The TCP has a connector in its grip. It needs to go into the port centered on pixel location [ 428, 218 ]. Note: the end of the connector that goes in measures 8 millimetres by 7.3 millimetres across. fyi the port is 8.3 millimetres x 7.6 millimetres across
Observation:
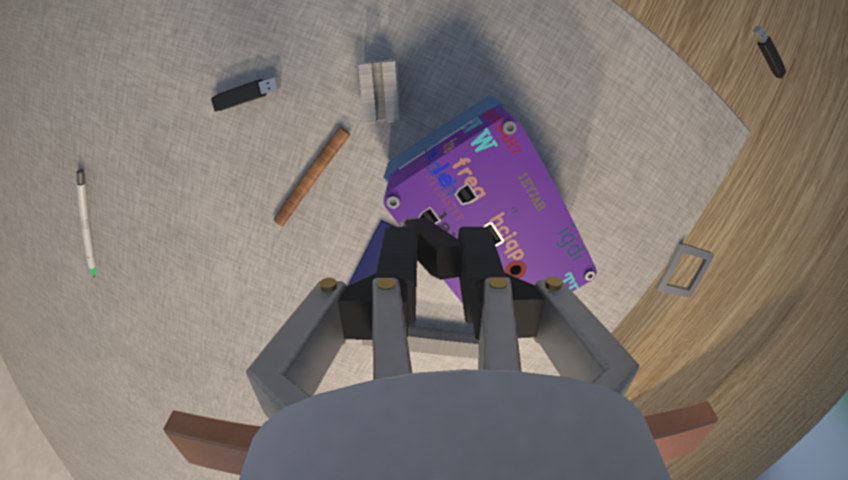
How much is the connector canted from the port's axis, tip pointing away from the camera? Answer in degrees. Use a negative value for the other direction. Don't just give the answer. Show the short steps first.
Tip at (409, 226)
30 mm back along its center line: (430, 245)
If it were straight, that would be at (406, 264)
The difference has a component of 16.1 px nearer to the camera
At about 2.47 px/mm, that's 16.1 / 2.47 = 6.5 mm
Its back end leans asin(6.5 / 30) = 13° that way, so its tip points further from the camera
=> 13
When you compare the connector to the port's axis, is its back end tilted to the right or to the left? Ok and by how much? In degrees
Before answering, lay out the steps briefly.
Tip at (409, 226)
30 mm back along its center line: (430, 245)
If it were straight, that would be at (406, 264)
The difference has a component of 24.1 px to the right
At about 2.86 px/mm, that's 24.1 / 2.86 = 8.4 mm
Its back end leans asin(8.4 / 30) = 16° that way, so its tip points to the left
=> 16 degrees right
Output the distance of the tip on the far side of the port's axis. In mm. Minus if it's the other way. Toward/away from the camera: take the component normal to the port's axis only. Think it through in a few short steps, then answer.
Tip at (409, 226), port at (428, 218)
Gap along the axis ≈ 31.7 mm
Pushed straight in, it lands at (411, 198)
Its miss has a component of 19.3 px nearer to the camera
Scale that way ≈ 1.83 px/mm
Offset = 19.3 / 1.83 = 10.5 mm
=> -10.5
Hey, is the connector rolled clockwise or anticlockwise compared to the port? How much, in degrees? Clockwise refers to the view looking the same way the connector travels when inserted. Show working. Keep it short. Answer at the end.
Across its tip, its midline runs from (400, 227) to (417, 225)
Matched to the port, that would run from (402, 232) to (415, 221)
So it's rolled about 34° clockwise
=> 34 degrees clockwise
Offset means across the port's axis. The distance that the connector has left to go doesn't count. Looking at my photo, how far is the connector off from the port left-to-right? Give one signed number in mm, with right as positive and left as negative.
-8.8 mm
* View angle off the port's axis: 25 degrees
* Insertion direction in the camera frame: [0.01, -0.46, 0.89]
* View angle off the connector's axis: 19 degrees
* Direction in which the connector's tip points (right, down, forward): [-0.28, -0.24, 0.93]
